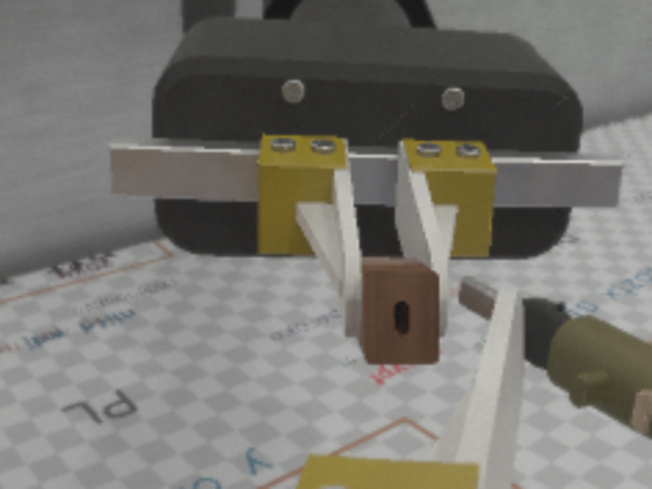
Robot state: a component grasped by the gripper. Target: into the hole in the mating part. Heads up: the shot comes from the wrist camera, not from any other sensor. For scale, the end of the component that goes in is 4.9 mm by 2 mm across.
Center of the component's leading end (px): [464, 290]
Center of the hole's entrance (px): [402, 318]
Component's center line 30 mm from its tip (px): [607, 368]
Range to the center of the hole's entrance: 13.9 cm
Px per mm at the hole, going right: 6.6

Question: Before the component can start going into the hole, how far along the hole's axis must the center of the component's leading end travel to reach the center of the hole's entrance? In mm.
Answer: Unclear from nearly end-on: about 0 to 10 mm. A look from the side would help.
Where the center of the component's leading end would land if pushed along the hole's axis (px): [461, 288]

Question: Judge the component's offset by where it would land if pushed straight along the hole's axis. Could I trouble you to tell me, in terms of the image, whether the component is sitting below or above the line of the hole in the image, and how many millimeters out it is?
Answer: Above, 4.4 mm

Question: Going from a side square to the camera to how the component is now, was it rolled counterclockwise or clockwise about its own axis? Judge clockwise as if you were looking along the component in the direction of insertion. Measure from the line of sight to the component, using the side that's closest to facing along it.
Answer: Counterclockwise

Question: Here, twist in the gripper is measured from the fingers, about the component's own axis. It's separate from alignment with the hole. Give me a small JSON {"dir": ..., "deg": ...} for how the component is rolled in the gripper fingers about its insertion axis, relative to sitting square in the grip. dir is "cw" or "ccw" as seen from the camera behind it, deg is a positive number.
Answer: {"dir": "cw", "deg": 13.0}

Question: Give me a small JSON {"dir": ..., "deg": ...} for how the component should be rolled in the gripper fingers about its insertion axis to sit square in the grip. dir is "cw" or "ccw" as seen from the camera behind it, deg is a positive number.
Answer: {"dir": "ccw", "deg": 13.0}

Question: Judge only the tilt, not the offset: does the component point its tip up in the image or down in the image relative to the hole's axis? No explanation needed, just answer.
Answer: Up

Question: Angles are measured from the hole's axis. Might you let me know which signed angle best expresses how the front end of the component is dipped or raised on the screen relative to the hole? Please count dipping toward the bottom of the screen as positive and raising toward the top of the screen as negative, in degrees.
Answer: -14.1°

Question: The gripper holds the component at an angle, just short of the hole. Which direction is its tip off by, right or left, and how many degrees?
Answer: Left, 26.3 degrees

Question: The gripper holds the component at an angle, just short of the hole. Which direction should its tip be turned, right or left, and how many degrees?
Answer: Right, 26.3 degrees

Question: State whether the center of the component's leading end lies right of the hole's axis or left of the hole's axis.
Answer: Right

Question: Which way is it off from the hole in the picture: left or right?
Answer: Right
